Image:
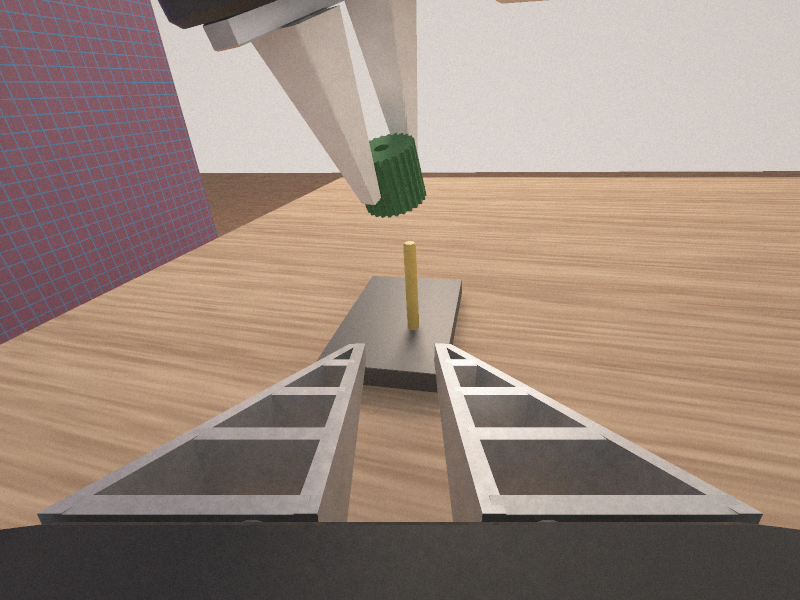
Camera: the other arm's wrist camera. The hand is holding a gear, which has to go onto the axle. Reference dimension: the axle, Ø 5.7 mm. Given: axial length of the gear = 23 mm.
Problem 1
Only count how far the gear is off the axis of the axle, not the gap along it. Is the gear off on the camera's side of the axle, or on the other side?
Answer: the other side
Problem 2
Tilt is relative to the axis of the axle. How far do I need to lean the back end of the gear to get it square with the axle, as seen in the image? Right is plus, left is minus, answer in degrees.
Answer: 11°
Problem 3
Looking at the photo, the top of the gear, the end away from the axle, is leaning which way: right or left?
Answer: left
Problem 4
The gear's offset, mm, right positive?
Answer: -4.8 mm
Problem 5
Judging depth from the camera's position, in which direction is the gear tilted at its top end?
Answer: Toward the camera's position
